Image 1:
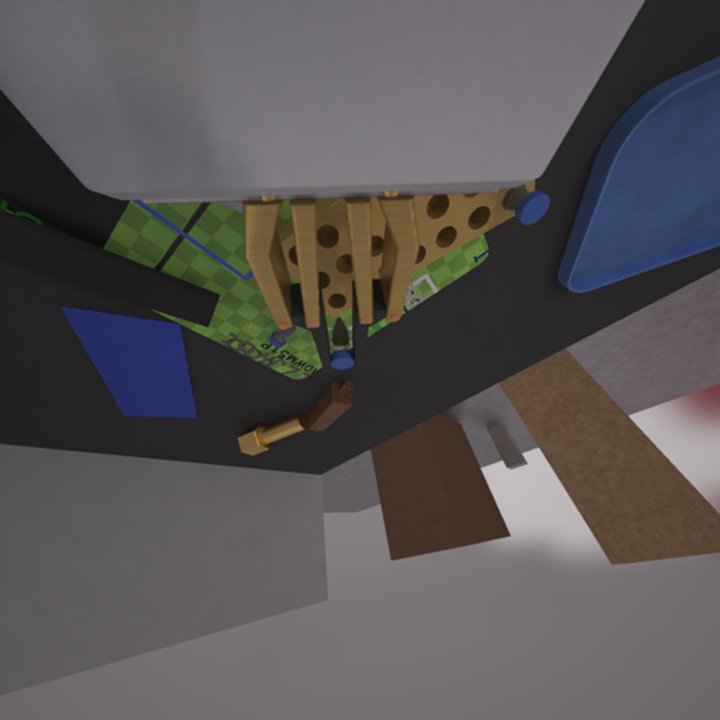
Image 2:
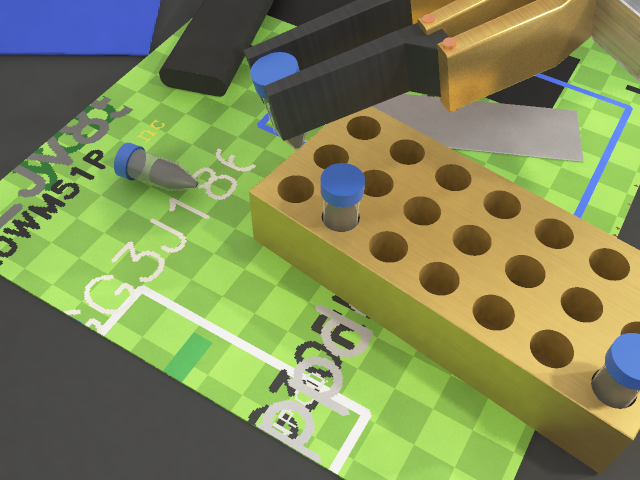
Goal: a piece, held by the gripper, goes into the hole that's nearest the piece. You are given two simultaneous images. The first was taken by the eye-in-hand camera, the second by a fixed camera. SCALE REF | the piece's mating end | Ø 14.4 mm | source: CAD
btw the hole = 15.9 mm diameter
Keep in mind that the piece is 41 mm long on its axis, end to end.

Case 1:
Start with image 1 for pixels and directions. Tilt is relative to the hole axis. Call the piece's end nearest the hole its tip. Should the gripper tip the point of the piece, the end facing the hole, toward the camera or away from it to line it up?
Away from it
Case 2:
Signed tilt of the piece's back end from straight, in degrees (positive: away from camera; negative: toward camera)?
+11.0°
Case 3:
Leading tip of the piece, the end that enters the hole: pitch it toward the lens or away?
Away
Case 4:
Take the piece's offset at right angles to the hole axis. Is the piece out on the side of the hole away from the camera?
No
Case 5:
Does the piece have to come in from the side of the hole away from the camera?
No
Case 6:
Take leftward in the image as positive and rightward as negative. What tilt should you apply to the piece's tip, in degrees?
3.3°
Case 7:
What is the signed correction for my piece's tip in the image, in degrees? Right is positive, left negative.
-3.3°
